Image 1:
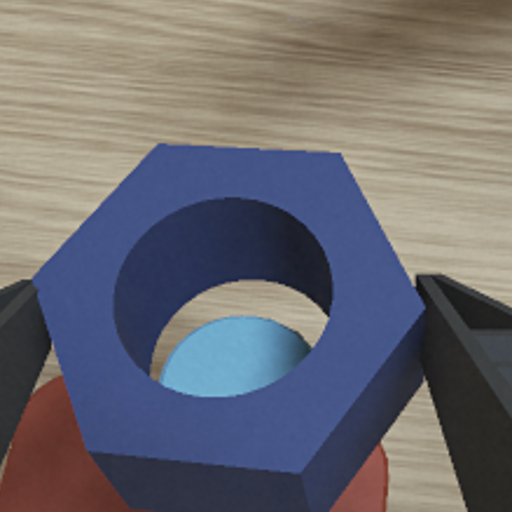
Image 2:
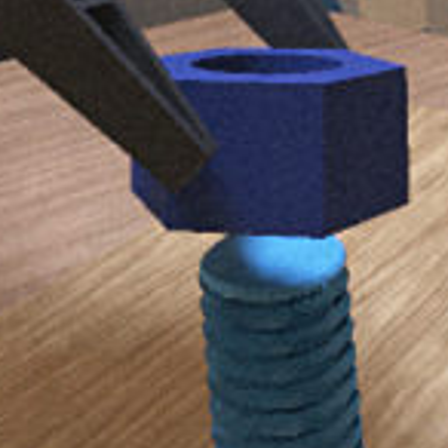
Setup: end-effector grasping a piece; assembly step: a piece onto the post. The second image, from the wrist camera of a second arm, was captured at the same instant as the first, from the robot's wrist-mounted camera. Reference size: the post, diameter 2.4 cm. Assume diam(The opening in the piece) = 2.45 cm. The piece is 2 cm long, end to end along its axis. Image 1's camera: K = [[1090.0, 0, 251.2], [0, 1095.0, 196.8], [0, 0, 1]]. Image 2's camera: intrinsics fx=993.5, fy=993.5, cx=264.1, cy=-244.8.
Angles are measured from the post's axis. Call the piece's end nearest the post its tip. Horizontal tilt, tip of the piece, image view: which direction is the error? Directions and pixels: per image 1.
Right
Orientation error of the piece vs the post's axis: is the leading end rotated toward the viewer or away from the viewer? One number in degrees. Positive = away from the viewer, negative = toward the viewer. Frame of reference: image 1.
0
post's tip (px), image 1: [244, 392]
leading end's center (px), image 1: [245, 366]
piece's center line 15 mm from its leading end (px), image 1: [228, 313]
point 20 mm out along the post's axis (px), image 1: [248, 327]
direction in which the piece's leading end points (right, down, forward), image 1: [0.12, 0.53, 0.84]
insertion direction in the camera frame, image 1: [-0.03, 0.53, 0.85]
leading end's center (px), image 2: [266, 198]
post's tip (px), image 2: [272, 253]
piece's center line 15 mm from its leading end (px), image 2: [266, 98]
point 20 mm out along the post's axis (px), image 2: [260, 124]
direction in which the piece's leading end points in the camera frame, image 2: [0.00, 0.99, -0.17]
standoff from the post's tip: 8.6 mm
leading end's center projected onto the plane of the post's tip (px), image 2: [271, 253]
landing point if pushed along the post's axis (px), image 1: [244, 392]
